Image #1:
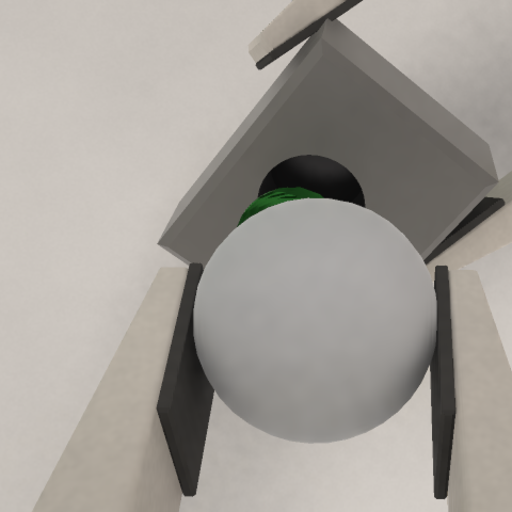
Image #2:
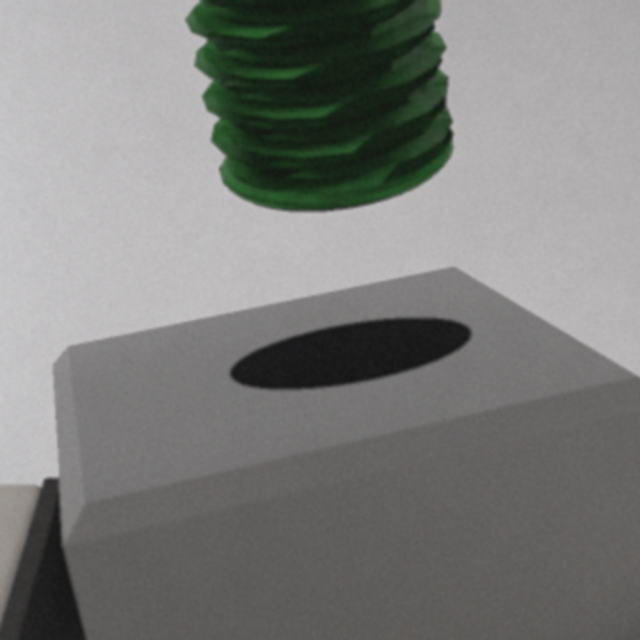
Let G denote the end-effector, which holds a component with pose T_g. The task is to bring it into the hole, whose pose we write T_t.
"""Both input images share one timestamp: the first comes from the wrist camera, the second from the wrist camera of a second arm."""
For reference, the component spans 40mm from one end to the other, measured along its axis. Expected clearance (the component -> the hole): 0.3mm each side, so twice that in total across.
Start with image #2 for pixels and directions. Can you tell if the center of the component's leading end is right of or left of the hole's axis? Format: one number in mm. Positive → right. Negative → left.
1

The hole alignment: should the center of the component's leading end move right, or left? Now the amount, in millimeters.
left, 1 mm

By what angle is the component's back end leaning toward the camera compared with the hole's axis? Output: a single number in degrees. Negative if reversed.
16

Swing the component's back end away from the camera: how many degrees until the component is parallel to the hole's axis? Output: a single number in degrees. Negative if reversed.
16

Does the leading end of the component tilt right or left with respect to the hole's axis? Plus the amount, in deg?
left, 1 degree

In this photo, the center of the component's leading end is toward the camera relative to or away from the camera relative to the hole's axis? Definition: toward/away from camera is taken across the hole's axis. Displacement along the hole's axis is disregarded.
away

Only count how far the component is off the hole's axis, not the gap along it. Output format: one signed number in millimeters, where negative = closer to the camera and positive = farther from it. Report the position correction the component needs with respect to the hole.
-1
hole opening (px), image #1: [311, 205]
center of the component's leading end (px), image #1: [289, 240]
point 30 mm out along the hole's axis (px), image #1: [287, 322]
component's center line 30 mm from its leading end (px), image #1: [318, 324]
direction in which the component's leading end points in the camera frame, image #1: [-0.19, -0.27, 0.94]
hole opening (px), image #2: [351, 351]
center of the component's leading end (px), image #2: [339, 163]
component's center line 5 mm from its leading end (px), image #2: [325, 80]
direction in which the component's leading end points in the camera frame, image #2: [0.10, 0.83, 0.55]
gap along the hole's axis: 11 mm
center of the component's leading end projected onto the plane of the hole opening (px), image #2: [370, 342]
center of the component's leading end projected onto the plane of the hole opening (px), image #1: [298, 204]
